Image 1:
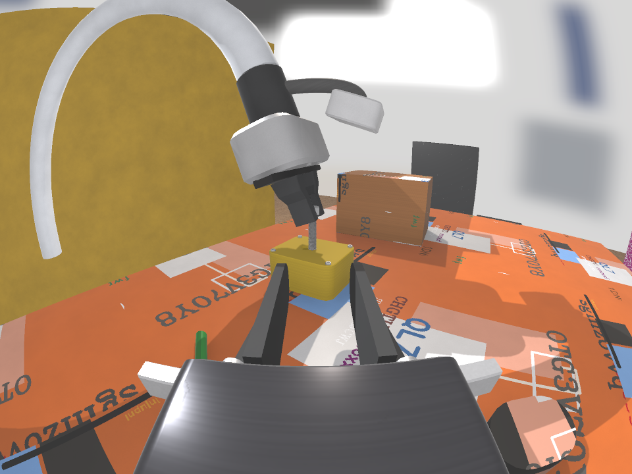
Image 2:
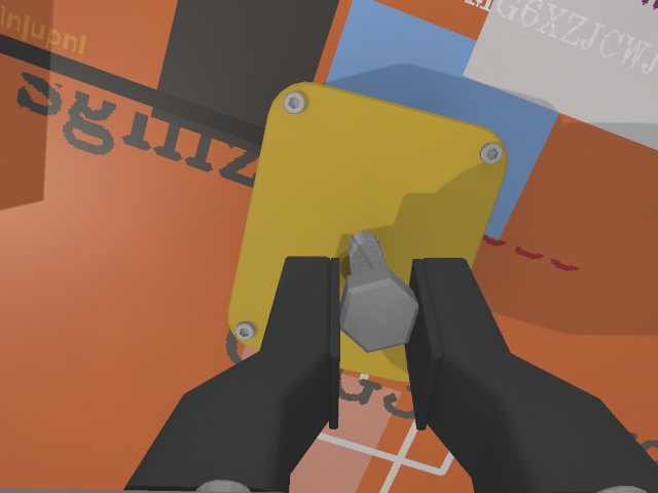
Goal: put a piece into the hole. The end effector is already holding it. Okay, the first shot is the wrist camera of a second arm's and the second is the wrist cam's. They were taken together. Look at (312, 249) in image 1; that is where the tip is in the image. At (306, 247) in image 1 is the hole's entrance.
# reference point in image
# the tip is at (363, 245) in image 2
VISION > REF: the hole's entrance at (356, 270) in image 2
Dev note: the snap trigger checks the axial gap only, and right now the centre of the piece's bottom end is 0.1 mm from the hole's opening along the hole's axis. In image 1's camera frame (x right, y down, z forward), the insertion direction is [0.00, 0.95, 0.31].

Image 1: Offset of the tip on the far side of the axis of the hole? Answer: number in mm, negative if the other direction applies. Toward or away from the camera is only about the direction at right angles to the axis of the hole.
-3.7

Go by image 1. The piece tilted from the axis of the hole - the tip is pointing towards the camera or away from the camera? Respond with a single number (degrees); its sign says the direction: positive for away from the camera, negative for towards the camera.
0

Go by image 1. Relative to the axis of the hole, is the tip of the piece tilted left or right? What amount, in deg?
0°

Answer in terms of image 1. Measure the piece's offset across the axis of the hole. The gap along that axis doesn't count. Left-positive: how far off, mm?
-5.9 mm
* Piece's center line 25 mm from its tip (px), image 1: (312, 224)
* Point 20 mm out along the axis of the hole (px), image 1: (306, 228)
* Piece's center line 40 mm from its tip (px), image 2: (377, 313)
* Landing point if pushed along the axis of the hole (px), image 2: (363, 245)
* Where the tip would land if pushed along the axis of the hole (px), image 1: (312, 249)
